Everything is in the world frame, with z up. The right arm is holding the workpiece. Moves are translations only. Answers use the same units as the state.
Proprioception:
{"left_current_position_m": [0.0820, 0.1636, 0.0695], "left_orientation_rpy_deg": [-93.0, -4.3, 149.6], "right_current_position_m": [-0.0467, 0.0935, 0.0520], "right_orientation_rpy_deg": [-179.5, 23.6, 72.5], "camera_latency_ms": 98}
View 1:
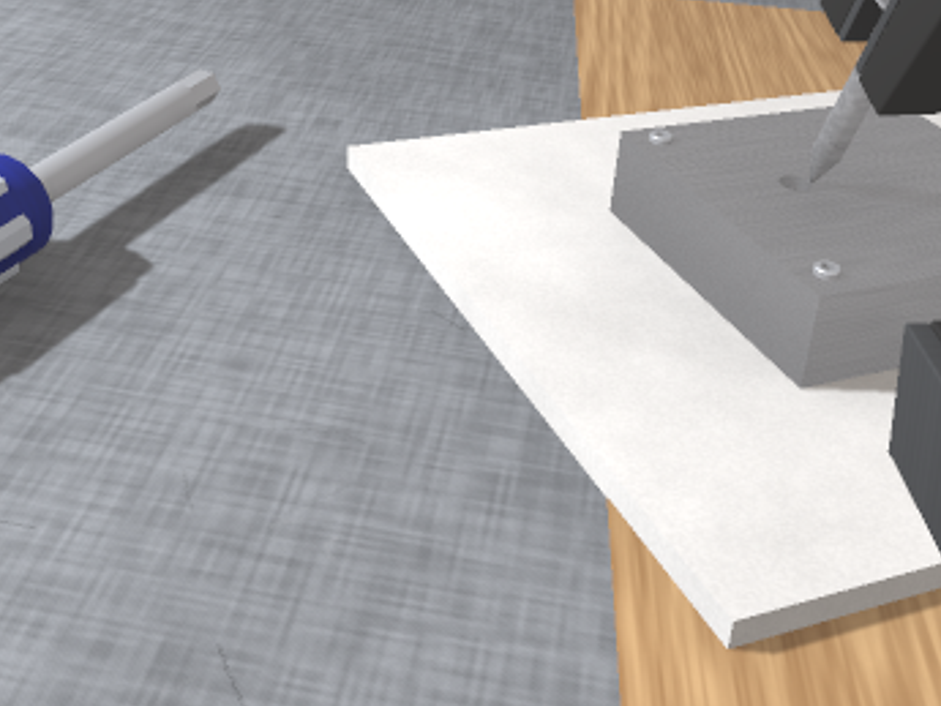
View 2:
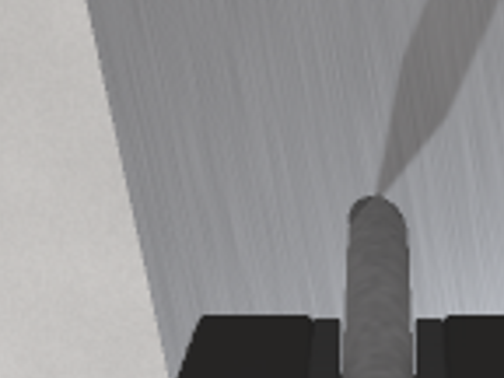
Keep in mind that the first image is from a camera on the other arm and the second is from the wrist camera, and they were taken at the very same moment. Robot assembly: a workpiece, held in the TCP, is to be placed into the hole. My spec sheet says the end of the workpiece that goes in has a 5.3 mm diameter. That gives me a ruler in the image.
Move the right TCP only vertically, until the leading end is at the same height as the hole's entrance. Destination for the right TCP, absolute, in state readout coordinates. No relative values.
[-0.0467, 0.0935, 0.0517]
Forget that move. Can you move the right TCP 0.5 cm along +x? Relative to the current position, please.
[0.0050, 0.0000, 0.0000]
